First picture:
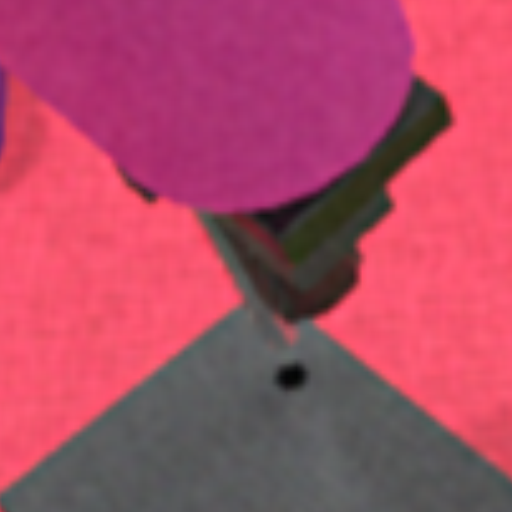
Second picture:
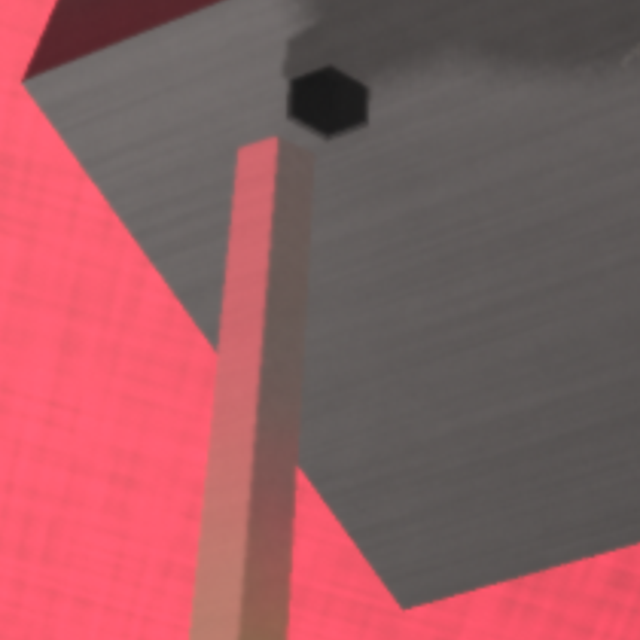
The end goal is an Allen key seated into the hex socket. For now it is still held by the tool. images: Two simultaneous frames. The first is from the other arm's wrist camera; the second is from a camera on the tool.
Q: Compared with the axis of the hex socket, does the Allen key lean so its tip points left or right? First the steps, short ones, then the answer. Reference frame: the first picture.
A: Tip at (281, 338)
10 mm back along its center line: (262, 305)
If it were straight, that would be at (271, 298)
The difference has a component of 9.8 px left
At about 6.67 px/mm, that's 9.8 / 6.67 = 1.5 mm
Its back end leans asin(1.5 / 10) = 9° that way, so its tip points right
=> right
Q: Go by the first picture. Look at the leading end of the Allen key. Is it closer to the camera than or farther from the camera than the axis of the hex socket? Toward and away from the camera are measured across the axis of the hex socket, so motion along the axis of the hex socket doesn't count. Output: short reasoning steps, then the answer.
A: The first picture: tip at (281, 338), hex socket at (291, 376)
The second picture: tip at (276, 162), hex socket at (328, 103)
Let g be the gap along the axis, d the offset away from the first picture's camera, and s the offset to the right in the first picture
s ≈ 0.1 mm
In the first picture it looks 6.0 mm out along the axis: 0.61 g + 0.79 d = 6.0
In the second picture it looks -2.5 mm across the axis (right is positive): -0.99 d - 0.11 s = -2.5
Solving: g = 6.6 mm, d = 2.5 mm
=> farther
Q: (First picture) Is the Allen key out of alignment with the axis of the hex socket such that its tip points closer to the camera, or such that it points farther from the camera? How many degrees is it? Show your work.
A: Tip at (281, 338)
10 mm back along its center line: (262, 305)
If it were straight, that would be at (271, 298)
The difference has a component of 3.7 px closer to the camera
At about 5.11 px/mm, that's 3.7 / 5.11 = 0.7 mm
Its back end leans asin(0.7 / 10) = 4° that way, so its tip points farther from the camera
=> farther, 4 degrees
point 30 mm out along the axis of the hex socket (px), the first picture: (259, 254)
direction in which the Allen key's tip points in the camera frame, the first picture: [0.22, 0.56, 0.80]
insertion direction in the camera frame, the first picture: [0.10, 0.66, 0.74]
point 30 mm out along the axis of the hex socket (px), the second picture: (266, 455)
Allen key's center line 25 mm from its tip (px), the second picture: (247, 524)
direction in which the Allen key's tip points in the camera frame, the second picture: [0.00, -0.63, 0.78]
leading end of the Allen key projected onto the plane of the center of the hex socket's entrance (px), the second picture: (289, 99)
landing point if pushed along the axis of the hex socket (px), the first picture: (288, 364)
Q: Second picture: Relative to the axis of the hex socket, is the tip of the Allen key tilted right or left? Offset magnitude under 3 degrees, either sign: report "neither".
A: left
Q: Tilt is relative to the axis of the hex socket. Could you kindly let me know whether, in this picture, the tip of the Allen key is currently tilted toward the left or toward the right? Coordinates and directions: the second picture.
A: The tip is tilted toward the left.
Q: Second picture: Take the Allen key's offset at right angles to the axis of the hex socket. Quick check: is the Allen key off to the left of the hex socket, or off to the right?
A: It's off to the left.
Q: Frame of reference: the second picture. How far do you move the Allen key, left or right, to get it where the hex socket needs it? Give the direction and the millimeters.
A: 2.5 mm right
